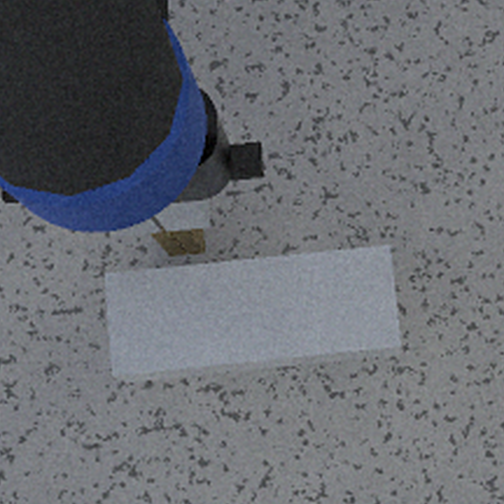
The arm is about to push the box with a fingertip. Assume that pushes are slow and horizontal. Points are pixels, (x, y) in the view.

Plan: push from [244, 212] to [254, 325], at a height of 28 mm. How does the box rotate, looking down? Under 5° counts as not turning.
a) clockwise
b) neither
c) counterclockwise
b
